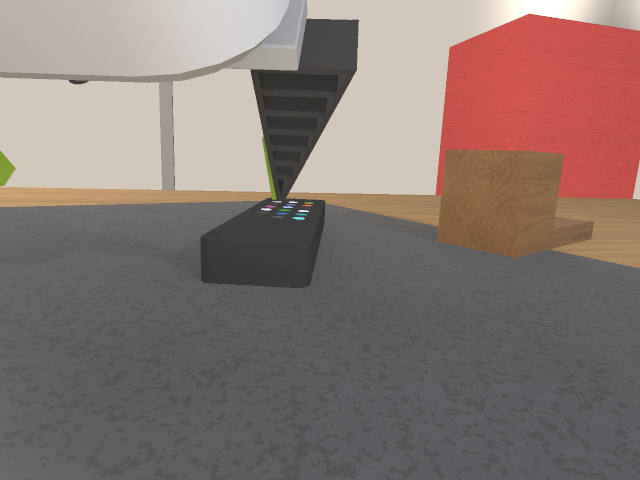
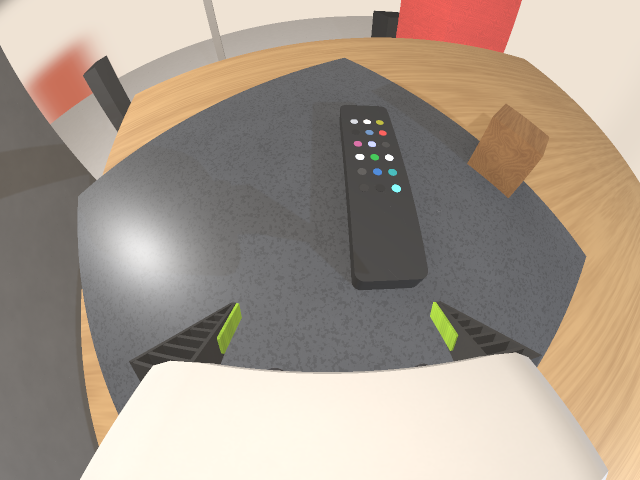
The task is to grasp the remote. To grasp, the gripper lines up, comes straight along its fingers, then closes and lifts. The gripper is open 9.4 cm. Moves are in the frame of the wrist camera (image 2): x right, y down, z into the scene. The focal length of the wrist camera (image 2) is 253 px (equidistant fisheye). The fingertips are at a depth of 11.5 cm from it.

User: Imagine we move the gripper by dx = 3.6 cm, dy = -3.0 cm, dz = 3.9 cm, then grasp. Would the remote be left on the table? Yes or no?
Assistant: No

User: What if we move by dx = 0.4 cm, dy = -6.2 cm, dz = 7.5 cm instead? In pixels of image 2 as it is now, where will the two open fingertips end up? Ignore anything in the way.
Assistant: (275, 204) and (396, 204)

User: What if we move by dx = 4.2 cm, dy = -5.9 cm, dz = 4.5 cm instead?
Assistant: (325, 202) and (457, 205)

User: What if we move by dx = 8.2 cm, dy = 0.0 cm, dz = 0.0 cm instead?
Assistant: (407, 309) and (538, 294)

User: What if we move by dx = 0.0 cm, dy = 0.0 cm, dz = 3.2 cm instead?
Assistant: (256, 296) and (409, 295)
